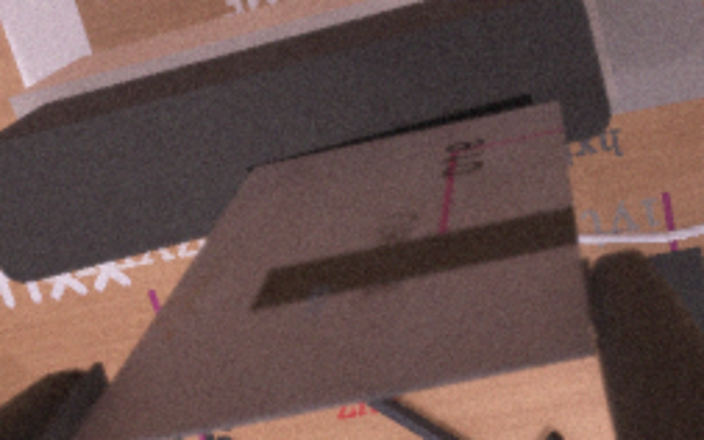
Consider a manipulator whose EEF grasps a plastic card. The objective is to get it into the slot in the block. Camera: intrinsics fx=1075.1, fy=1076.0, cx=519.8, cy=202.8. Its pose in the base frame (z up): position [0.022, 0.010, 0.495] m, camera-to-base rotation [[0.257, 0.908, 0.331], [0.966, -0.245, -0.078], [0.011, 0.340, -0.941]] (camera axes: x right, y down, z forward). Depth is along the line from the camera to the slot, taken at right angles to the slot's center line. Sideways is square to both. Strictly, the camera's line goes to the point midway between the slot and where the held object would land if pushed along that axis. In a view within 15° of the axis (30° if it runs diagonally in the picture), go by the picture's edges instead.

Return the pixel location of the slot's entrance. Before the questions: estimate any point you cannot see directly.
[388, 136]
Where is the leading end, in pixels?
[405, 136]
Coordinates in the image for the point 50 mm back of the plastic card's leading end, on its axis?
[369, 255]
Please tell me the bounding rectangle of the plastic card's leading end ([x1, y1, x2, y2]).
[262, 102, 551, 169]
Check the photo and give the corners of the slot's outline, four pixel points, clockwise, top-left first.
[246, 167], [530, 93], [533, 105], [250, 179]
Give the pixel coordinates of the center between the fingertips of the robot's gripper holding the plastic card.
[347, 341]
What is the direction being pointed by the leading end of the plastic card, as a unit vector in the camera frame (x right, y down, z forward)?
[-0.01, -0.37, 0.93]
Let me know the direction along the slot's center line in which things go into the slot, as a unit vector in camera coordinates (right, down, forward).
[-0.01, -0.34, 0.94]
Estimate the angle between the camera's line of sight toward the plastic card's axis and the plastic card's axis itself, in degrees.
19°
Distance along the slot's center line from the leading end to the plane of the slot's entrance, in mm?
15.9 mm
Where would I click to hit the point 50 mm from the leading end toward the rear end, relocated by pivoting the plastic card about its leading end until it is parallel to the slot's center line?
[371, 245]
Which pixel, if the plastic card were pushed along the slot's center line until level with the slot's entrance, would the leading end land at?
[413, 112]
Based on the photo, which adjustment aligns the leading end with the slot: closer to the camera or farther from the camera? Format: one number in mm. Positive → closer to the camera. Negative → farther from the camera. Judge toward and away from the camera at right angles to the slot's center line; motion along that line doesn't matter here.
-6.1
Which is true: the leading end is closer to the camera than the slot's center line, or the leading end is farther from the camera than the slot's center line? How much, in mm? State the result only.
Closer, 6.1 mm
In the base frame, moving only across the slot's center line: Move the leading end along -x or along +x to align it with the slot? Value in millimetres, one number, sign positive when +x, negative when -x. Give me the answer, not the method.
3.3
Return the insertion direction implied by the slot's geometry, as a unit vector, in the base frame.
[0.00, 0.00, -1.00]
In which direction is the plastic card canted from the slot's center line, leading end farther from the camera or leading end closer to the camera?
Closer
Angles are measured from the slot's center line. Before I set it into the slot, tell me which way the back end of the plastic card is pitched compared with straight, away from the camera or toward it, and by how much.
Away from the camera by 2°
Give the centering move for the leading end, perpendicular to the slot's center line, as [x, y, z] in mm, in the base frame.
[3.3, -5.8, 0.0]
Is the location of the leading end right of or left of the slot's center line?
Right
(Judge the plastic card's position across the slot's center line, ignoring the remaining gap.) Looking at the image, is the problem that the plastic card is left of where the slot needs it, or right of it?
It's right of it.
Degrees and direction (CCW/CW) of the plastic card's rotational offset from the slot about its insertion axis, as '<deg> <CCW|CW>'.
2 CW
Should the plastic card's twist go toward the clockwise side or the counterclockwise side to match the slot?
counterclockwise
